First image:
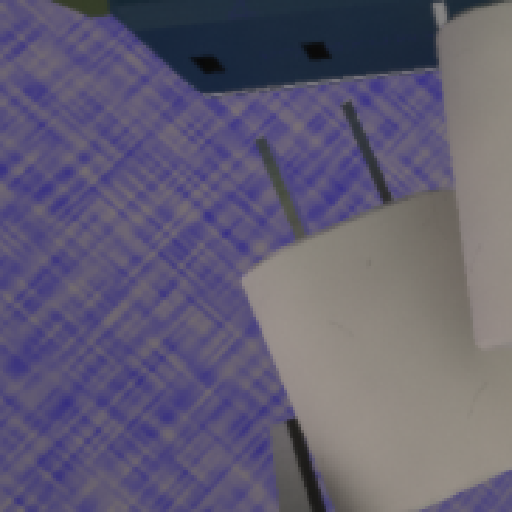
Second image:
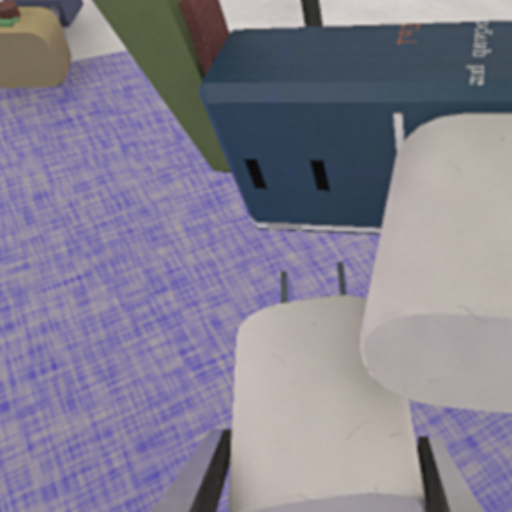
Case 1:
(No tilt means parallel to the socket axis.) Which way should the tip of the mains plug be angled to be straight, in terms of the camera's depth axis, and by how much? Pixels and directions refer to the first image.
Toward the camera, 4°

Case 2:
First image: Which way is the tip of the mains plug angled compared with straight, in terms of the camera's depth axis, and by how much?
Away from the camera, 4°

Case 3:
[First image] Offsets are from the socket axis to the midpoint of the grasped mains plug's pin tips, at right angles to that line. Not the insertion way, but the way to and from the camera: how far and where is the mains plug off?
26.9 mm too far from the camera

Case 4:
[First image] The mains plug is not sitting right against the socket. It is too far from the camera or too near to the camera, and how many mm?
Too far from the camera, by 26.9 mm.

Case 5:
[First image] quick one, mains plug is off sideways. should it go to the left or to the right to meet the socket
to the left

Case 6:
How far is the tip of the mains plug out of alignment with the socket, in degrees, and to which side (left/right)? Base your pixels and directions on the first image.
15 degrees, left

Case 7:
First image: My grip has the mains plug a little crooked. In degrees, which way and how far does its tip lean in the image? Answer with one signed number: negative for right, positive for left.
15°
